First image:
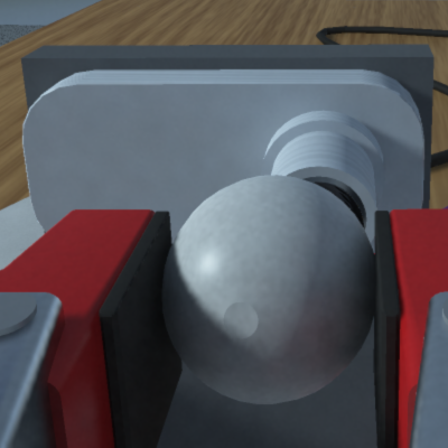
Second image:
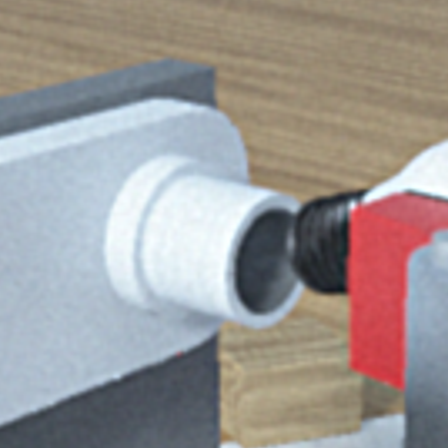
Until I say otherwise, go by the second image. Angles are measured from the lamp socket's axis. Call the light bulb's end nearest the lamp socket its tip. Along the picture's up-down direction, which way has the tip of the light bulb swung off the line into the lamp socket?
Downward
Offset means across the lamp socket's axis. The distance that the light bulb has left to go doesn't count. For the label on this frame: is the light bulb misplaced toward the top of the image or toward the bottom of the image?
Top
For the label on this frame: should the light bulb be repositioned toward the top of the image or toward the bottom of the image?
Bottom
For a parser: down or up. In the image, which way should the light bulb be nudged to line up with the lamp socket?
down
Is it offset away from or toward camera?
Toward
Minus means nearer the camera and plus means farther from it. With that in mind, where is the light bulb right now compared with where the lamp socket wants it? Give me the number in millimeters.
-1 mm
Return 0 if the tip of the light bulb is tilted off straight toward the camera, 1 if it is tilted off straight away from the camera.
1
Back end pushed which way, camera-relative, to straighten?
Away from the camera.
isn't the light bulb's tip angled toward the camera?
no
